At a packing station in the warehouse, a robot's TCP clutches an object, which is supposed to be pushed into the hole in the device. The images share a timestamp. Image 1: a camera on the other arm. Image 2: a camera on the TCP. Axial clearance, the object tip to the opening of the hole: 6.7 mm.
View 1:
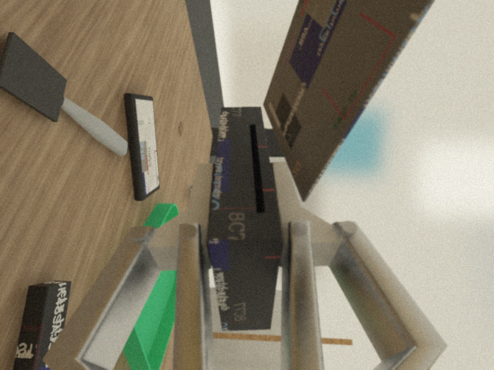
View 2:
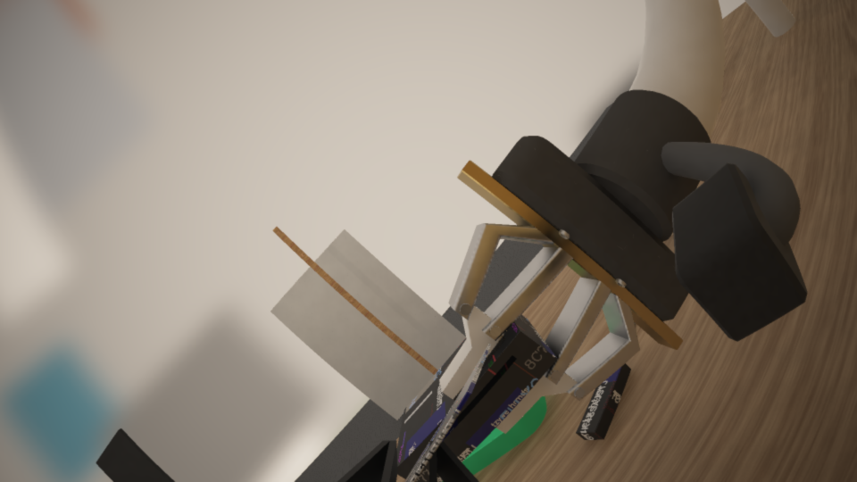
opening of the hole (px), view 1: (255, 159)
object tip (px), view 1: (279, 144)
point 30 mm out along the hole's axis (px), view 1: (257, 78)
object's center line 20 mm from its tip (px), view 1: (302, 94)
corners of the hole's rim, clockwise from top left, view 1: (249, 124), (255, 124), (265, 212), (256, 213)
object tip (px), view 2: (455, 402)
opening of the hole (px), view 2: (470, 407)
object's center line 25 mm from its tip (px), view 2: (445, 420)
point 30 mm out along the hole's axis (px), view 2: (475, 447)
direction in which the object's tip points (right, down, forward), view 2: [0.19, 0.15, 0.97]
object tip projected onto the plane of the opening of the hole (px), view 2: (454, 395)
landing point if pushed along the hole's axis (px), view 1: (278, 159)
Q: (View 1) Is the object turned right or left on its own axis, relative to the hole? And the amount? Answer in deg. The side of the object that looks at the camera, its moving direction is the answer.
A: 9 degrees right
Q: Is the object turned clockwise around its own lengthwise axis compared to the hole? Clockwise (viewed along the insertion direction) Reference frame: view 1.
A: no
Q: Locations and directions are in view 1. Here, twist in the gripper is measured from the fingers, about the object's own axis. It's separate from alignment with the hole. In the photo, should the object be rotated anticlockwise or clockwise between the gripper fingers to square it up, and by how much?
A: It should be rotated 30° anticlockwise between the fingers.
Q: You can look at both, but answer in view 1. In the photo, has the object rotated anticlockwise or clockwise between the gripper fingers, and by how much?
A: It has rotated 30° clockwise between the fingers.
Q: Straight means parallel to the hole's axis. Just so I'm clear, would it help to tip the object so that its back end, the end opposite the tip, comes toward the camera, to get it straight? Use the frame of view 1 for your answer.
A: No
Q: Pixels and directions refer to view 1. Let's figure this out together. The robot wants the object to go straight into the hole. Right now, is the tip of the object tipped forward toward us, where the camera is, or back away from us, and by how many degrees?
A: Back away from us, 3 degrees.
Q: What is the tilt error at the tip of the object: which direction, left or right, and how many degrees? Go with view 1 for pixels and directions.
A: Left, 16°
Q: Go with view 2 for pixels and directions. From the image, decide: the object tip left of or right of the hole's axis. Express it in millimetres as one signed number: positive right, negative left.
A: -5.7
